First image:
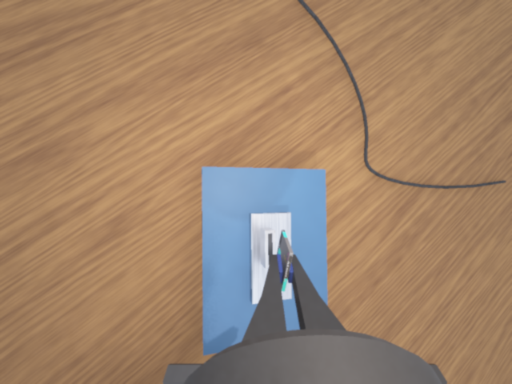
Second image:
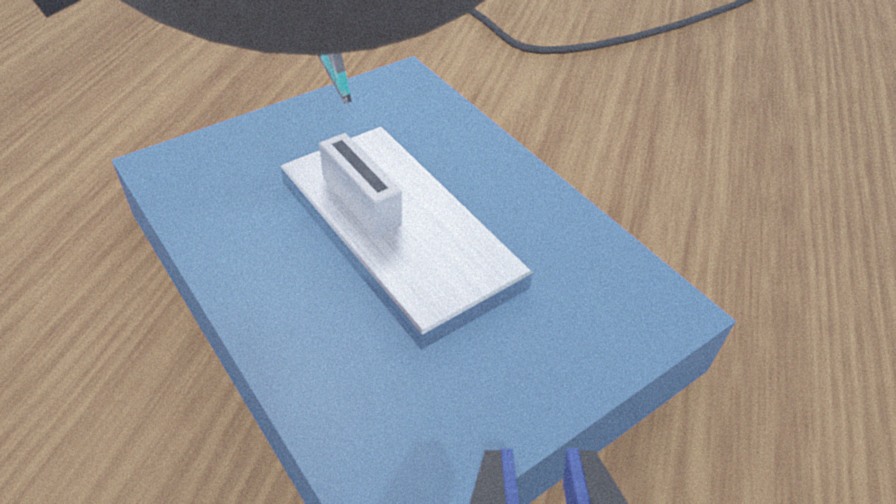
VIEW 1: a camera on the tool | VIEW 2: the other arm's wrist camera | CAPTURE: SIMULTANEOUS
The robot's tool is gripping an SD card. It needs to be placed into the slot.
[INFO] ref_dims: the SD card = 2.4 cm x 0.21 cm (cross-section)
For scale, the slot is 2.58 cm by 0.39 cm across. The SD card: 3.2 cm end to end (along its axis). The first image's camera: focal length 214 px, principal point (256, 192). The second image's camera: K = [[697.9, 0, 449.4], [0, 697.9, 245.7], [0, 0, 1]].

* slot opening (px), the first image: (270, 249)
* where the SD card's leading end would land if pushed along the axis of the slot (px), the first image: (267, 238)
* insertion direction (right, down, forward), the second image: [-0.05, 0.69, 0.73]
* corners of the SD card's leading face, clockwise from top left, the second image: (308, 39), (315, 37), (352, 102), (344, 105)
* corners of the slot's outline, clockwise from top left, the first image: (267, 233), (272, 233), (272, 264), (268, 265)
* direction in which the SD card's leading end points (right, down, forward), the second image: [0.00, 0.41, 0.91]
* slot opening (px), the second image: (359, 165)
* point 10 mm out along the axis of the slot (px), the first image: (274, 252)

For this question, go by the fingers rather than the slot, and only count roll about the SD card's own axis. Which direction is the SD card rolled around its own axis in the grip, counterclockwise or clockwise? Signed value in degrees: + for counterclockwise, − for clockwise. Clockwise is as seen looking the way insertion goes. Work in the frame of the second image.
-9
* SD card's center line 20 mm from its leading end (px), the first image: (284, 261)
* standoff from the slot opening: 27.0 mm
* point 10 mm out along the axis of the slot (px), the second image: (357, 137)
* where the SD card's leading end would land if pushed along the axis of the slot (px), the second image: (336, 150)

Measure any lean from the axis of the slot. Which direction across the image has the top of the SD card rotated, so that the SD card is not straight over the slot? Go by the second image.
Left

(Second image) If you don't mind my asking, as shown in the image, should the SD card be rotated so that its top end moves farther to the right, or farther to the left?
Its top end should move 5° farther to the right.

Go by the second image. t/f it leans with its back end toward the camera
true
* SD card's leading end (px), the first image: (279, 245)

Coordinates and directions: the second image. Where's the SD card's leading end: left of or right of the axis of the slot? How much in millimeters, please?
6.1 mm left

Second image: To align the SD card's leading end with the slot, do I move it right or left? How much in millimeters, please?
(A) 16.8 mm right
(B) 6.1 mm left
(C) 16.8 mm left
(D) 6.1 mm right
D

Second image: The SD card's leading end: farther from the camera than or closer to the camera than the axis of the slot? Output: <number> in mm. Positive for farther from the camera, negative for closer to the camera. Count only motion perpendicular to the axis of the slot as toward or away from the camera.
7.2

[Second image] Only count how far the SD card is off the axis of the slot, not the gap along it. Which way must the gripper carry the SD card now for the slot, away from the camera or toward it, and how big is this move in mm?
Toward the camera, 7.2 mm.
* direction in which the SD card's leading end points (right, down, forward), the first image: [-0.02, -0.22, 0.98]
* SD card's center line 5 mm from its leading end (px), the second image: (326, 57)
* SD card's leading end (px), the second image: (329, 70)

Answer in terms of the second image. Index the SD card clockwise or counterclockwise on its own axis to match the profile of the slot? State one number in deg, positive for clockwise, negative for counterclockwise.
-8
